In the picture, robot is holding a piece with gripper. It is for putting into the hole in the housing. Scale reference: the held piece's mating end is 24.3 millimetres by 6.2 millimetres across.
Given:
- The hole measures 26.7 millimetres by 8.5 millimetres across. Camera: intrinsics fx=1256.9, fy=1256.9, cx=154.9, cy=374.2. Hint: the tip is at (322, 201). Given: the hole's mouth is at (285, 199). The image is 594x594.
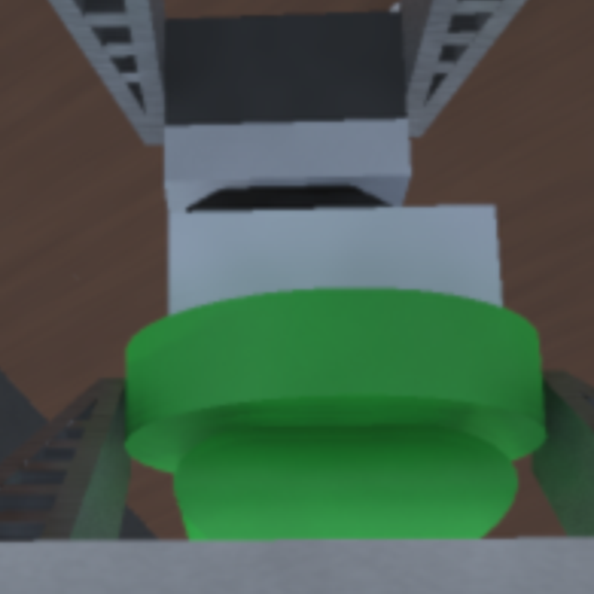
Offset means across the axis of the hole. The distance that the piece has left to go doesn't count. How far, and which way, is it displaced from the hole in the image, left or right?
5 mm right

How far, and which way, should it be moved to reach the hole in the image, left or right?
5 mm left

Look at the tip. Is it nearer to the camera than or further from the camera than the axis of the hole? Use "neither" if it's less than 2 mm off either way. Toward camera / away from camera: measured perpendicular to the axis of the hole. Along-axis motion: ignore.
neither

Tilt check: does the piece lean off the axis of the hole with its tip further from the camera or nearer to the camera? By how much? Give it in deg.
0°

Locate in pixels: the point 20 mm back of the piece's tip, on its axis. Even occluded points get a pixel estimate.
(327, 345)

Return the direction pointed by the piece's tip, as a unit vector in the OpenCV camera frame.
[0.00, -0.96, 0.28]

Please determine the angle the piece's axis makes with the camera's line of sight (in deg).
66

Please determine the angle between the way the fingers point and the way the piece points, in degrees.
57

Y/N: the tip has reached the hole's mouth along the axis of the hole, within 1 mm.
yes

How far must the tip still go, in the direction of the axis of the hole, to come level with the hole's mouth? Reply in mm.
0 mm

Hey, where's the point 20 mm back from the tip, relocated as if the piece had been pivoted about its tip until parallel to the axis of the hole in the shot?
(327, 345)

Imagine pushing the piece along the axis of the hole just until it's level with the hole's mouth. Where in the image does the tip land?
(322, 200)
